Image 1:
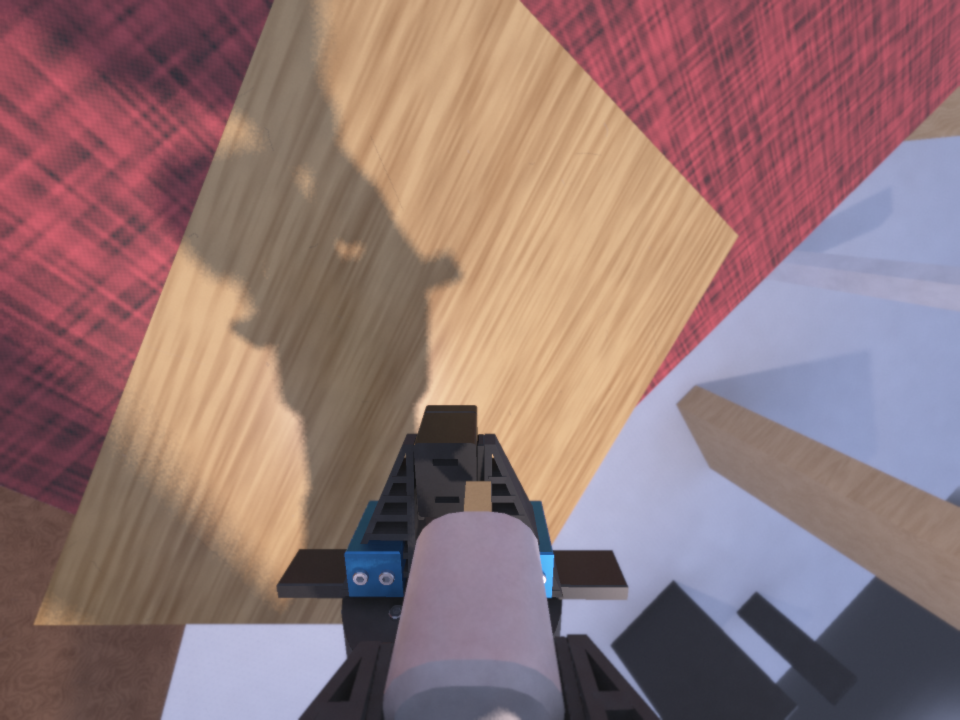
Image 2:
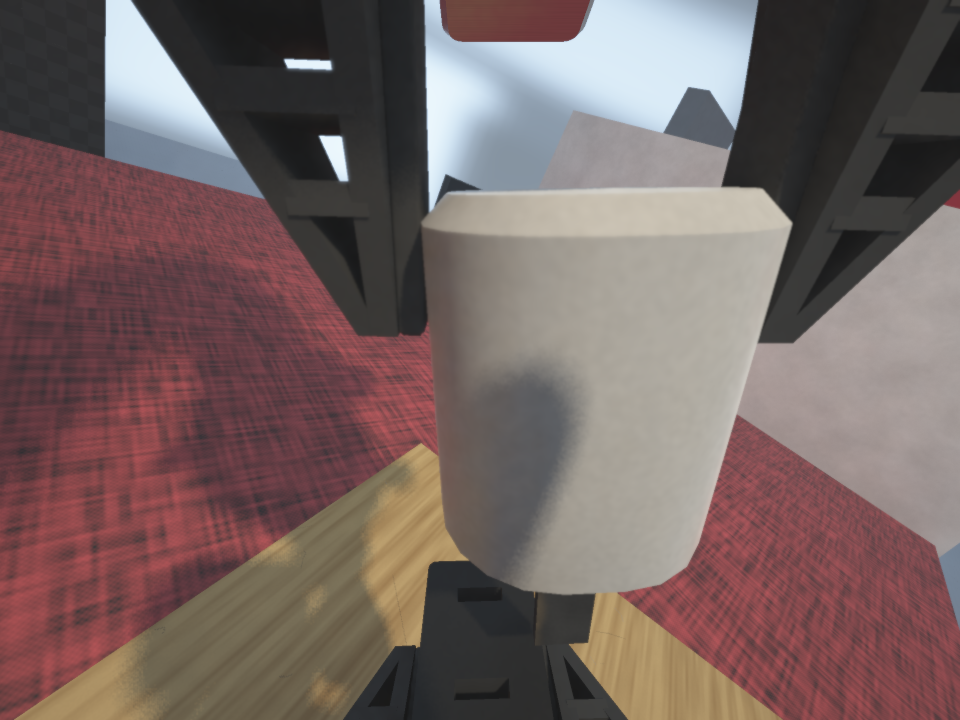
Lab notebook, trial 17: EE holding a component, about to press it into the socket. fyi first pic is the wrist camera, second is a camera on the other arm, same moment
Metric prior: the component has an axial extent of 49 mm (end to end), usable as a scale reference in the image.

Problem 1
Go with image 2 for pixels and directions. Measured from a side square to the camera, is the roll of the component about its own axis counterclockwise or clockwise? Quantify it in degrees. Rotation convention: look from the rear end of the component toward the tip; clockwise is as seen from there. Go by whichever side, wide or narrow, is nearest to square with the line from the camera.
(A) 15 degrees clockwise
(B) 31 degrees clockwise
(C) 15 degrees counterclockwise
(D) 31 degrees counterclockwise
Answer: C

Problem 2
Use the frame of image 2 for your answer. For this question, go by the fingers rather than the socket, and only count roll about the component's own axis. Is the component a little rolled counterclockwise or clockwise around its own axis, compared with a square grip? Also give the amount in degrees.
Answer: Counterclockwise, 1 degree

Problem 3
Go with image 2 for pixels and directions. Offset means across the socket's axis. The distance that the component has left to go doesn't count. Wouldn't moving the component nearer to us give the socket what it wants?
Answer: Yes

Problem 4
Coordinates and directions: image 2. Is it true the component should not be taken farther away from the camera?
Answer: Yes
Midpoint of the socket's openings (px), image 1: (446, 481)
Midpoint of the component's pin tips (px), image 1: (478, 503)
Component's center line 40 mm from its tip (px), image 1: (474, 669)
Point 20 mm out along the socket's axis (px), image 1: (438, 535)
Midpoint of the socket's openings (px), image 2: (480, 636)
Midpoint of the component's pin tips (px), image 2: (549, 589)
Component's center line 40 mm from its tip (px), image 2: (573, 298)
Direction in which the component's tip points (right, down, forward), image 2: [0.02, 0.91, 0.41]
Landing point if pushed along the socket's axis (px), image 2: (545, 632)
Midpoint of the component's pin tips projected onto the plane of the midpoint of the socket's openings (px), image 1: (479, 480)
